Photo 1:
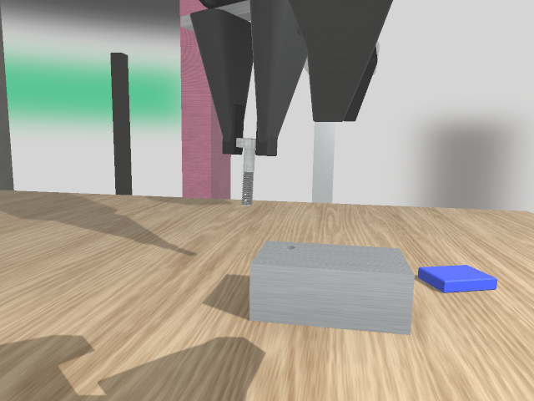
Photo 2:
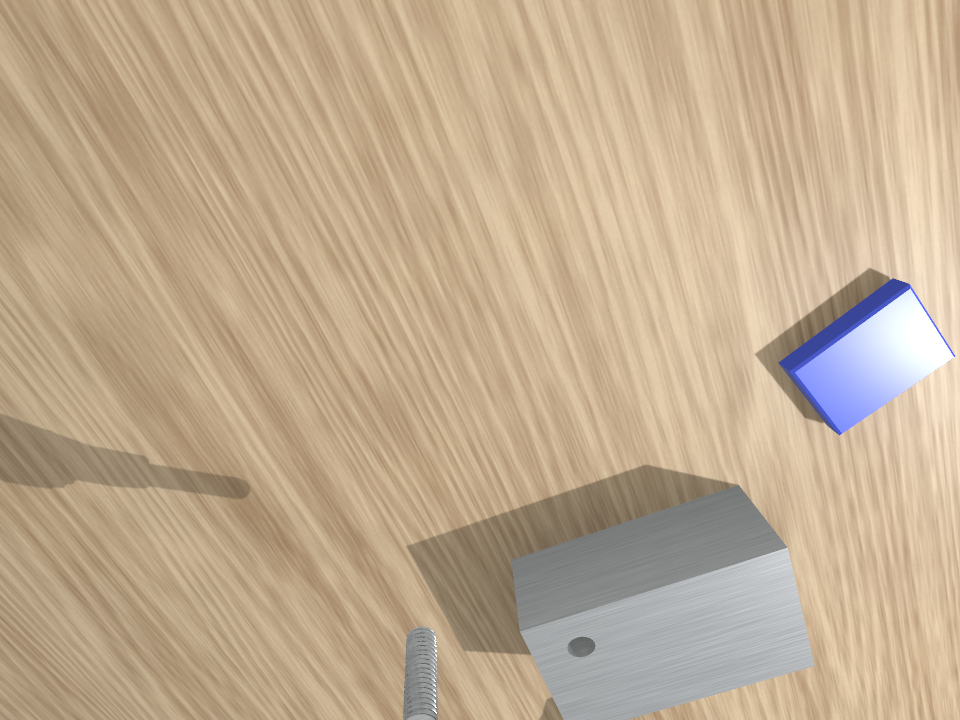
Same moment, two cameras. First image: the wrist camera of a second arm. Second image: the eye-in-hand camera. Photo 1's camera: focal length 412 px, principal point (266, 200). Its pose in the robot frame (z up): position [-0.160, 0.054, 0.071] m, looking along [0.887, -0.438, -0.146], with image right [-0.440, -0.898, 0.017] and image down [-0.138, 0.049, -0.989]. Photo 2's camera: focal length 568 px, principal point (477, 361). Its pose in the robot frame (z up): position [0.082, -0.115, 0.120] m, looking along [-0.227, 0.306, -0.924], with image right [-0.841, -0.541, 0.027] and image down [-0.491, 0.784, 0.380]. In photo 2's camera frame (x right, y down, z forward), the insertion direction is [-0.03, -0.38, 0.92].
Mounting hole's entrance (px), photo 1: (287, 247)
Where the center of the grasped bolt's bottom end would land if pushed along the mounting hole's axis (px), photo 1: (246, 229)

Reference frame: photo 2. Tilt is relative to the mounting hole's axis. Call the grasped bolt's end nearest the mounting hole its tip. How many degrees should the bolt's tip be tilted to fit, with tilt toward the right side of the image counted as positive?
3°

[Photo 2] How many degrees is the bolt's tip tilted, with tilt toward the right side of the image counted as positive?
-3°
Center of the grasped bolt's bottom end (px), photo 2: (421, 637)
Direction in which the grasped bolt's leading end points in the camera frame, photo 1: [-0.06, 0.98, 0.18]
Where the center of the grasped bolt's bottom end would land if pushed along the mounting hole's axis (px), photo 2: (425, 585)
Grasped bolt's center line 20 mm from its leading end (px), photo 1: (248, 167)
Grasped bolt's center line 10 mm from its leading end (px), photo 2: (420, 683)
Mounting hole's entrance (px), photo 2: (581, 647)

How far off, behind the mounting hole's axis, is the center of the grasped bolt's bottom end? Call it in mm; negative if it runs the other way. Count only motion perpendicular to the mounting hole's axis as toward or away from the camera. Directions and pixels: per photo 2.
-22.5

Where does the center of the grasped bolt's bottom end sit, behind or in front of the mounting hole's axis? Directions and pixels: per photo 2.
In front
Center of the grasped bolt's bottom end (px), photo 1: (246, 204)
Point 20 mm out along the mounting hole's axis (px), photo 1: (288, 203)

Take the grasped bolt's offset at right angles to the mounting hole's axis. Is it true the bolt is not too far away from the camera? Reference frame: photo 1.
No

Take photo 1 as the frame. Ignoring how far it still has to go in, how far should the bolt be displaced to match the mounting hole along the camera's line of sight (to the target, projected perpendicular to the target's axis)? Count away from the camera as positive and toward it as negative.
-35.0 mm

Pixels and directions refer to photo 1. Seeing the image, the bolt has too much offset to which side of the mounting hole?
The left

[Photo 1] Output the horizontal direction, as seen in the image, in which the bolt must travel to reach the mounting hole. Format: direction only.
right
